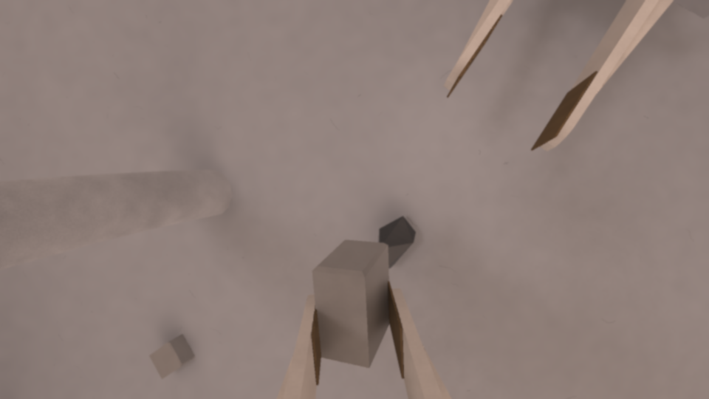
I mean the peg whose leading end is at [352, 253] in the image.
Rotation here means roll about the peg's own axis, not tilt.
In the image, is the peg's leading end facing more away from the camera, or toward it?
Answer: toward

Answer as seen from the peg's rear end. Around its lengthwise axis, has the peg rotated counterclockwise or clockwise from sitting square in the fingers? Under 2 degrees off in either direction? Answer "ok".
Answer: counterclockwise
